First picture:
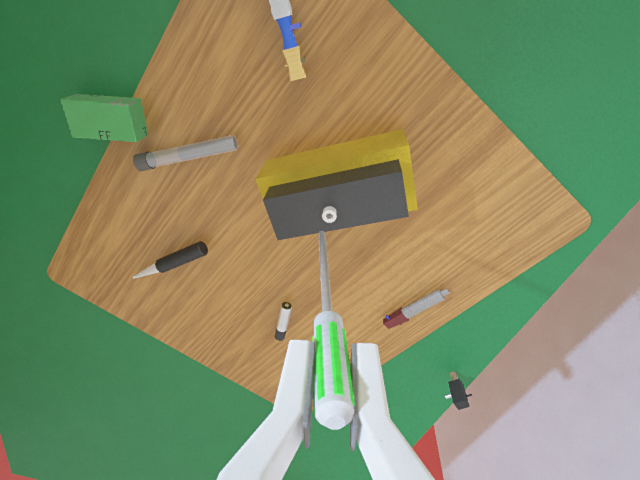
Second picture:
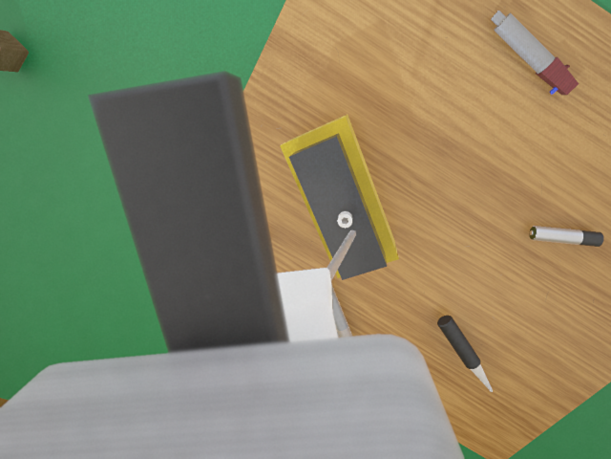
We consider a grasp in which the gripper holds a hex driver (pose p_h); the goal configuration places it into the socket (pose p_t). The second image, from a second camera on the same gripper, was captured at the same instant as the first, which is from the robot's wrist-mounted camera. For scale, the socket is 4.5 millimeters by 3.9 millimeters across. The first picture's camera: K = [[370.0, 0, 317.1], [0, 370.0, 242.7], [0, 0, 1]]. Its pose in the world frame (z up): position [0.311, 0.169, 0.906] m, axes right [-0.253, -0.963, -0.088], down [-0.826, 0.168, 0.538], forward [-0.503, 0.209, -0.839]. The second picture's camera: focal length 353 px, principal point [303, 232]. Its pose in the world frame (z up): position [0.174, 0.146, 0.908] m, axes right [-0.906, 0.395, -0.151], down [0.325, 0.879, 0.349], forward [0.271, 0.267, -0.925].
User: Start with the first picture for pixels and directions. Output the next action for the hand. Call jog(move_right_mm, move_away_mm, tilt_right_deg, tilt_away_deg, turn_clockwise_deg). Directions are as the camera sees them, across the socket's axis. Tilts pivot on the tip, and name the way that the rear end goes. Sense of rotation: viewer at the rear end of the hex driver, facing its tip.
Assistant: jog(3.0, -5.0, -5, 7, -6)
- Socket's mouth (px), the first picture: [329, 216]
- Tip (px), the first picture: [321, 233]
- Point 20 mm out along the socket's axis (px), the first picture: [327, 233]
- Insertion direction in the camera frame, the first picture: [0.09, -0.54, 0.84]
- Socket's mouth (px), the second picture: [344, 220]
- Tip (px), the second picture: [352, 233]
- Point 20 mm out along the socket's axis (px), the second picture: [343, 232]
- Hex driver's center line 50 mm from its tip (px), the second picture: [335, 262]
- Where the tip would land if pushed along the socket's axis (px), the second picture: [353, 225]
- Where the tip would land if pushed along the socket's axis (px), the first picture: [323, 222]
